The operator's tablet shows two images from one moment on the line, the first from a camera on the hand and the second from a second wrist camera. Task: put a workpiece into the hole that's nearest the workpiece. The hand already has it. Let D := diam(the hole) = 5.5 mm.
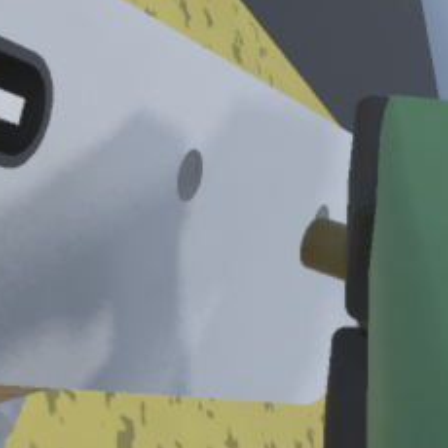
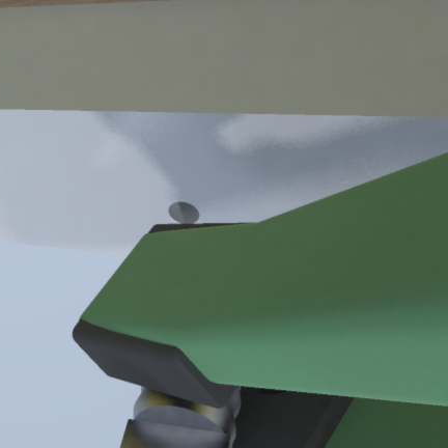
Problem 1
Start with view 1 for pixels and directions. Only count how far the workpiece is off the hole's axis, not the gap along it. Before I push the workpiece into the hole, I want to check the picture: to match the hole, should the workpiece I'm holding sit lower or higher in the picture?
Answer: higher
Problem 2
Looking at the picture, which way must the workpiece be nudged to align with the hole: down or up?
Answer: Up
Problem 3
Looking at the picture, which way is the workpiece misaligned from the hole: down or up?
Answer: Down
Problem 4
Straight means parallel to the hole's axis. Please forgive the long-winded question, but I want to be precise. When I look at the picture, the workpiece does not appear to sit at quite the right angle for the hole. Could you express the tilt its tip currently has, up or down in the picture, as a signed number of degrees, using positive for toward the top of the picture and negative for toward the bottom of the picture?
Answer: +6°
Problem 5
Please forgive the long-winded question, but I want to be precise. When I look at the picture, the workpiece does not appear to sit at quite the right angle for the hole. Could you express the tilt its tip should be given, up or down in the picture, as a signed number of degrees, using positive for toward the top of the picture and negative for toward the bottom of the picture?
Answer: -6°
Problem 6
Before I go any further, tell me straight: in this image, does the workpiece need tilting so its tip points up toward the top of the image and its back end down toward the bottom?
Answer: No
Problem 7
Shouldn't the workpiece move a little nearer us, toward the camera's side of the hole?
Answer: No
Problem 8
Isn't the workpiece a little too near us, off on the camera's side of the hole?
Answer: Yes
